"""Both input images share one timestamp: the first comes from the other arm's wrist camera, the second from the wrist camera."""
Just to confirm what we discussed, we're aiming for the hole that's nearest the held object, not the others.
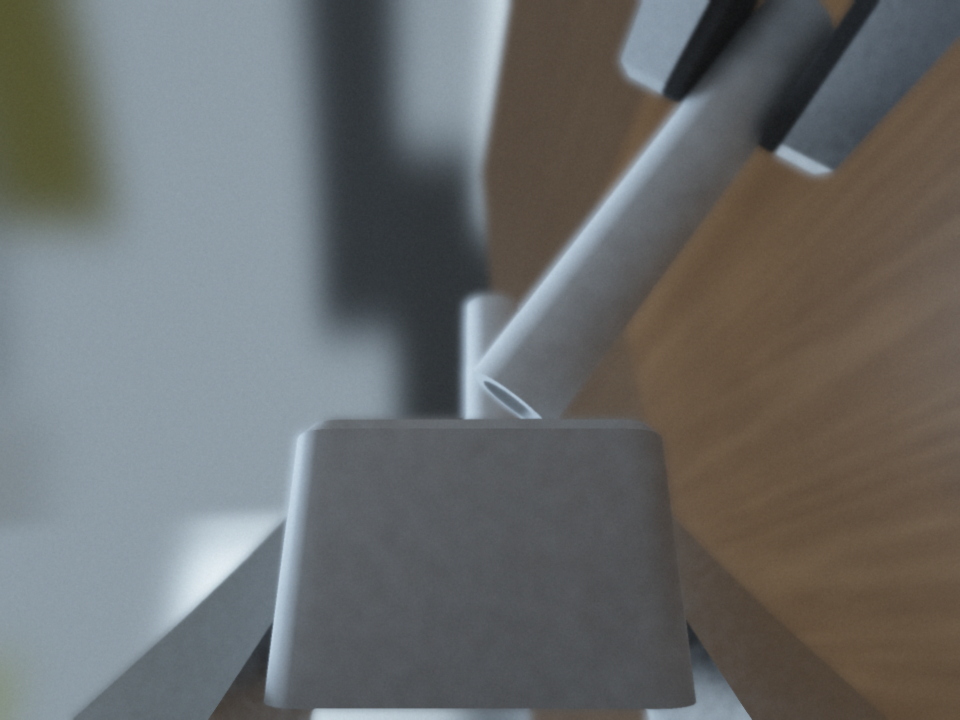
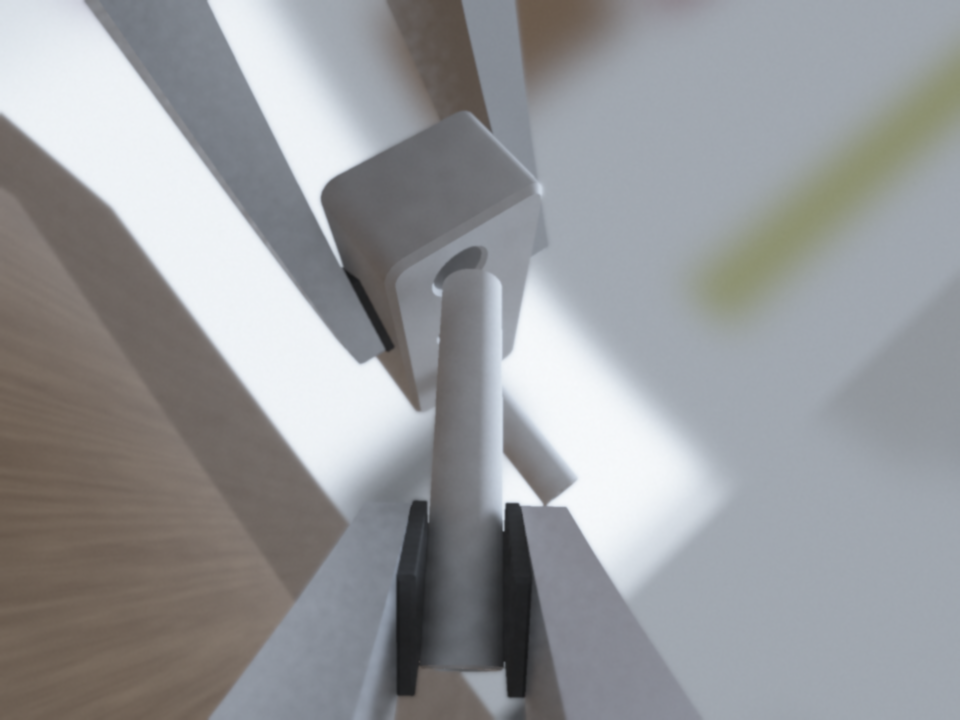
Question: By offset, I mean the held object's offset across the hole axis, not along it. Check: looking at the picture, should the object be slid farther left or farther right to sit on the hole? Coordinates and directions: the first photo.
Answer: Farther left
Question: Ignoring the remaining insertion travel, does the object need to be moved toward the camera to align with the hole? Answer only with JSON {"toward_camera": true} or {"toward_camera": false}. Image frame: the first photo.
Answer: {"toward_camera": false}
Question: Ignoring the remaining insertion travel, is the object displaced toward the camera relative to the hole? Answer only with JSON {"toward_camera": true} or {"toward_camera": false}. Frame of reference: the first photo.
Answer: {"toward_camera": true}
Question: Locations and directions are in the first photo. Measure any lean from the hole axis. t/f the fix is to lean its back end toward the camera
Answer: false
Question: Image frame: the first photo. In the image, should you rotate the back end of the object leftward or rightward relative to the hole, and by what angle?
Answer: Leftward, 38°
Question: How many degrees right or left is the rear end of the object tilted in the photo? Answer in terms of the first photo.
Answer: 38° right.
